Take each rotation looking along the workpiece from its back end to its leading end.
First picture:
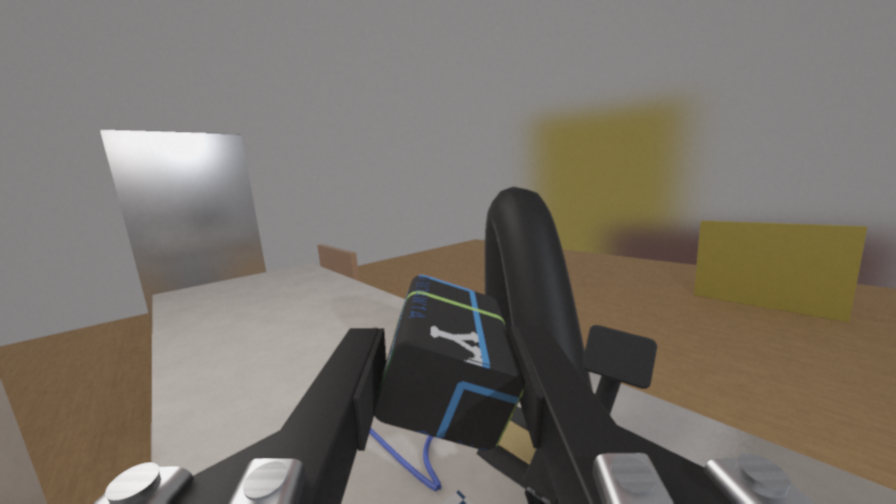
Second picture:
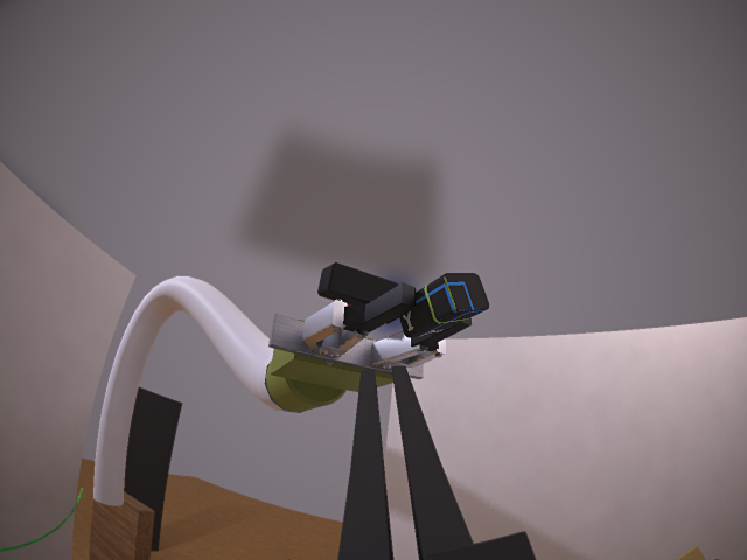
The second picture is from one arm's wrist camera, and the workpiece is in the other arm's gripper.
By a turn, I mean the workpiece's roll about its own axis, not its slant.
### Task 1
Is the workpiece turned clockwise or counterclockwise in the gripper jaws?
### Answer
clockwise
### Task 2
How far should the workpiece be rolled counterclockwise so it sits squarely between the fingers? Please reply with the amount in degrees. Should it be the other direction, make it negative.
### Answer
+20
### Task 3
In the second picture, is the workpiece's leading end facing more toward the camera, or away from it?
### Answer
toward
